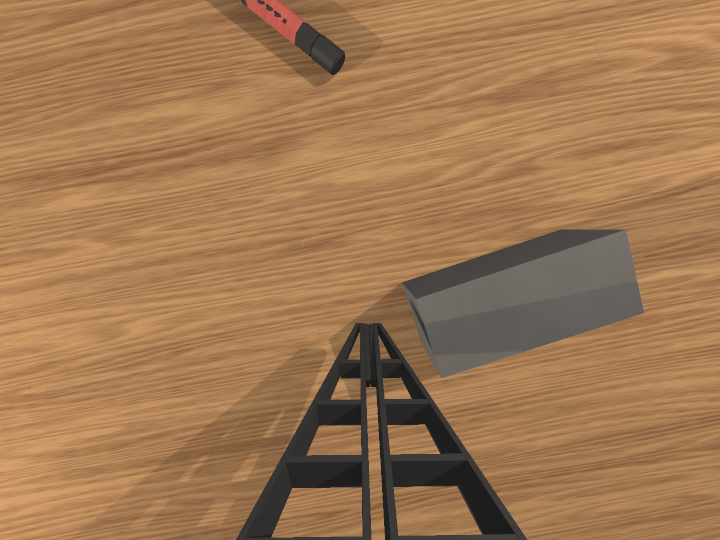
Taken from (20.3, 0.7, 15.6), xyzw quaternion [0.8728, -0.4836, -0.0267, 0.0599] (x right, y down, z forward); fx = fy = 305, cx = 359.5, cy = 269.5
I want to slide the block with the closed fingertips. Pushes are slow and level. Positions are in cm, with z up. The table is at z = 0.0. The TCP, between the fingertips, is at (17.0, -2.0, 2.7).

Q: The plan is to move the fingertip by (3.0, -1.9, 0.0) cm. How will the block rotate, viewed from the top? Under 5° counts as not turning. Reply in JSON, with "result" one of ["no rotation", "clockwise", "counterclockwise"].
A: {"result": "clockwise"}

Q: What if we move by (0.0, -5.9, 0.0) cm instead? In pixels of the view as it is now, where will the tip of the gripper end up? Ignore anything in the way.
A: (478, 393)
